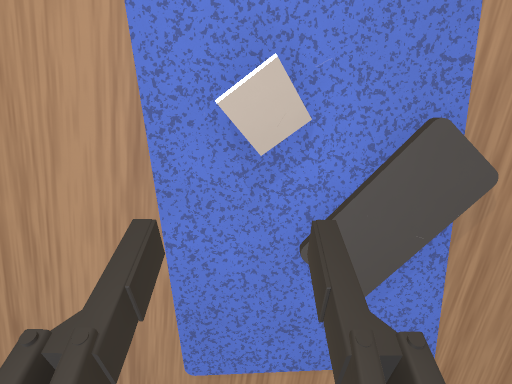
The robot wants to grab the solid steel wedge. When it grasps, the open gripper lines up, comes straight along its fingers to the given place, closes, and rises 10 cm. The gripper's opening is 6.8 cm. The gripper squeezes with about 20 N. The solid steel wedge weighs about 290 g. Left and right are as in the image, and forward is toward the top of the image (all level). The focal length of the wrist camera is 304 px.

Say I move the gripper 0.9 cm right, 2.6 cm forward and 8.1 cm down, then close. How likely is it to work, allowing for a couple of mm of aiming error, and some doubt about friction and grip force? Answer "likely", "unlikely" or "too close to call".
unlikely
